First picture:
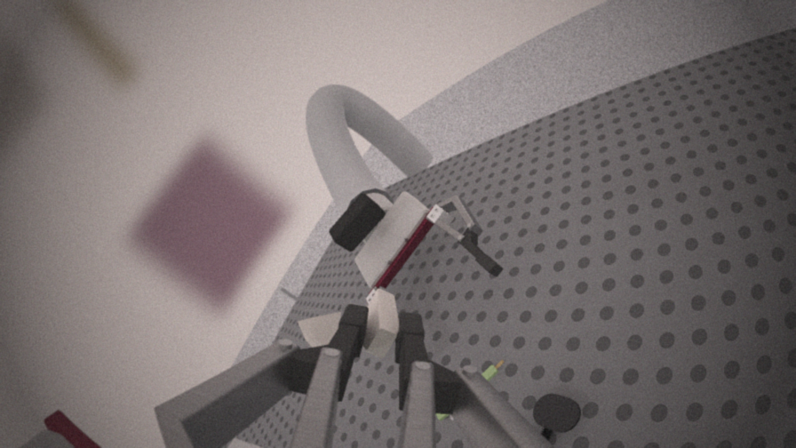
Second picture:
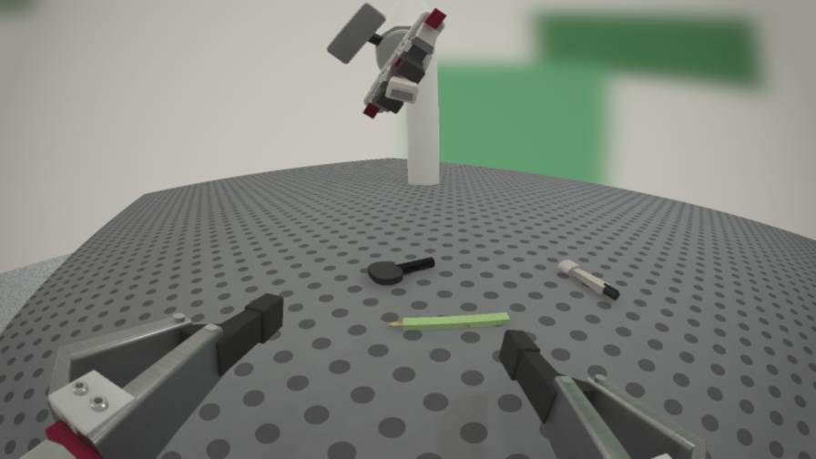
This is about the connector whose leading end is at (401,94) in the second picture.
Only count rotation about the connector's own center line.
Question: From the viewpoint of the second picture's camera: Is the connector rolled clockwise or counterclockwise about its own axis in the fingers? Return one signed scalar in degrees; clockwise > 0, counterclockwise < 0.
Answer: -19
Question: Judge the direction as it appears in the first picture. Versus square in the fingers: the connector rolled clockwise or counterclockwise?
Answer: Clockwise
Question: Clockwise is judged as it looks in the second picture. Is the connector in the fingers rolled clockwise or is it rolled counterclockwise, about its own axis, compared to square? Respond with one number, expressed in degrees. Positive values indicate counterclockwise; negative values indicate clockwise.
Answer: 19
